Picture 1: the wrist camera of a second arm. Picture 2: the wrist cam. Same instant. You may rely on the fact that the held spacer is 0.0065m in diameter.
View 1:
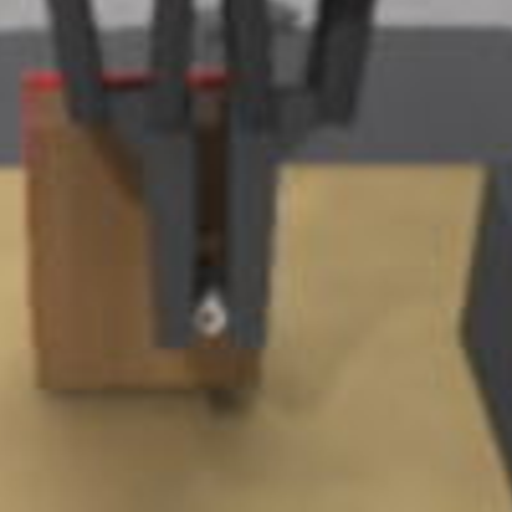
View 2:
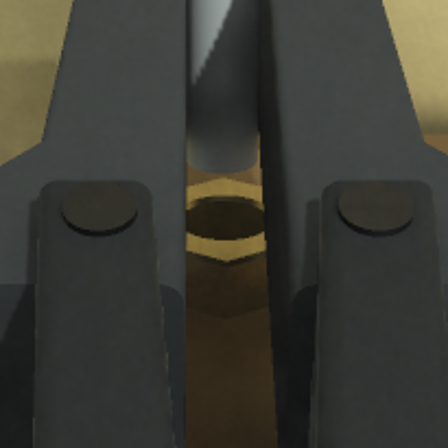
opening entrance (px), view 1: (200, 272)
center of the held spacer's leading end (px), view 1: (204, 281)
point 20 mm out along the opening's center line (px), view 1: (207, 313)
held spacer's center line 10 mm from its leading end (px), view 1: (207, 302)
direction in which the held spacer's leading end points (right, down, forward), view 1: [0.01, -0.44, 0.90]
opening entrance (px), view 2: (225, 217)
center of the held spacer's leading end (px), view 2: (222, 158)
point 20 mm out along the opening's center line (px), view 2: (225, 14)
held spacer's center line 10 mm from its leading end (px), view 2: (223, 55)
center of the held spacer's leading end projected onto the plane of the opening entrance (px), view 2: (222, 221)
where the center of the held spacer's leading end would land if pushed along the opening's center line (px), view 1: (202, 269)
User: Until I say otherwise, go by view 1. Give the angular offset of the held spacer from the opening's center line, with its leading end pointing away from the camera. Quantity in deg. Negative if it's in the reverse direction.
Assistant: 0
